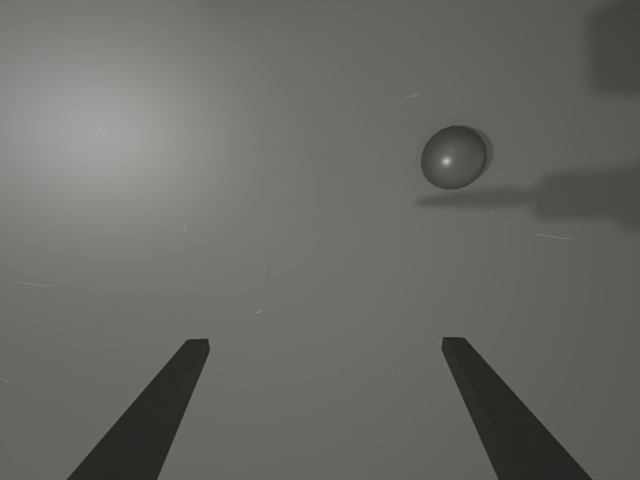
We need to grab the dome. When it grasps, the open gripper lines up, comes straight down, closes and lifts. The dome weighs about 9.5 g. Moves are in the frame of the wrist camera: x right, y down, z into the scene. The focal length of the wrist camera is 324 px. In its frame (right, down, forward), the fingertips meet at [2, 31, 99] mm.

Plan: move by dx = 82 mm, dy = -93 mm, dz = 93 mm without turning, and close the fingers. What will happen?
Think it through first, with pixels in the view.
Open fingertips: [400, 137] and [520, 135]
Their height above the table: 7 mm
Way in: clear.
The fingers overlap it by 9 mm from their tips.
They meet a corner or a slope.
That's too steep for friction to hold.
Answer: It slips out as the fingers close.

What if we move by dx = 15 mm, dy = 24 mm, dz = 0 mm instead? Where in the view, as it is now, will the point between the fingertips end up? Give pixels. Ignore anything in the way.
[375, 422]

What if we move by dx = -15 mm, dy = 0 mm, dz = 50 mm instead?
[291, 308]

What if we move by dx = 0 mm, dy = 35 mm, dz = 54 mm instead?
[323, 380]

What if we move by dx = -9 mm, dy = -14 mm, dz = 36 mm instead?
[302, 281]
